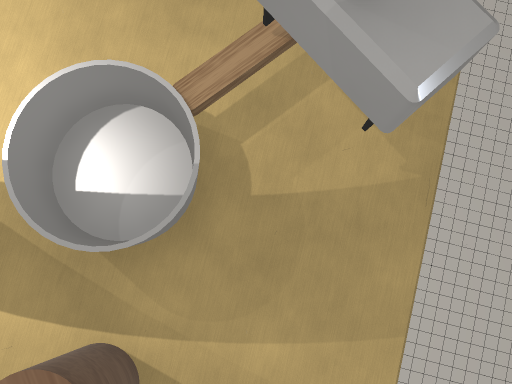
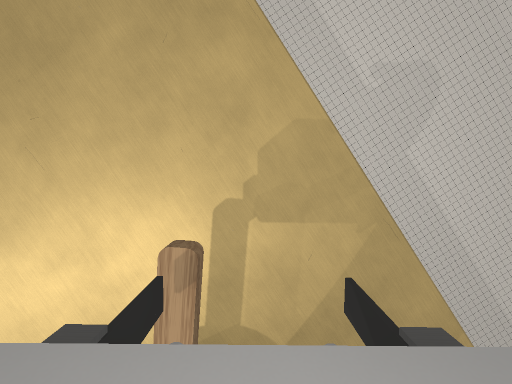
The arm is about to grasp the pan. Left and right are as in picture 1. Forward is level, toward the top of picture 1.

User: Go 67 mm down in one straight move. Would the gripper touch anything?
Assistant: Yes
